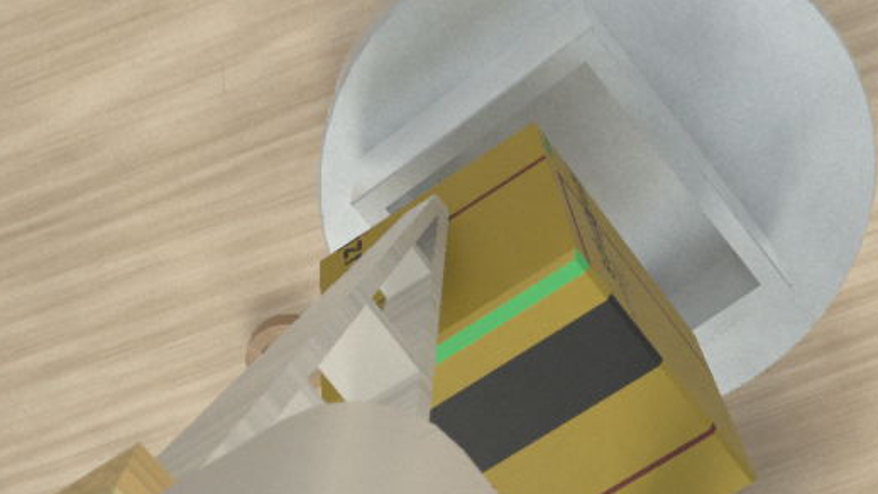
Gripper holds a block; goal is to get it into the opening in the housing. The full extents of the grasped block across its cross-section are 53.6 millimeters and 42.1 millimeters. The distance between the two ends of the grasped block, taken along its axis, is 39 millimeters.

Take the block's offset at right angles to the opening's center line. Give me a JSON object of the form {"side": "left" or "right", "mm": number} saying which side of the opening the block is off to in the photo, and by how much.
{"side": "left", "mm": 12.2}
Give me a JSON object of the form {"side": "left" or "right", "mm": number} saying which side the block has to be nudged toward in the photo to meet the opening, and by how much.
{"side": "right", "mm": 12.2}
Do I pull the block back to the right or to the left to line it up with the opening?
right
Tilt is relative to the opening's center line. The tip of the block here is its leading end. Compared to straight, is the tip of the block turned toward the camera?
Yes
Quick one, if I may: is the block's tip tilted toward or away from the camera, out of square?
Toward
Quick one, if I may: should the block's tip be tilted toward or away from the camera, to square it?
Away
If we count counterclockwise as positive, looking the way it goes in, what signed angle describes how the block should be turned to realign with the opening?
4°
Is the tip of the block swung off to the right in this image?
No.
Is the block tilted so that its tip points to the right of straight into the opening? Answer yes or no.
no
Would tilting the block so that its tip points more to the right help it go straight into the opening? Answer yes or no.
yes
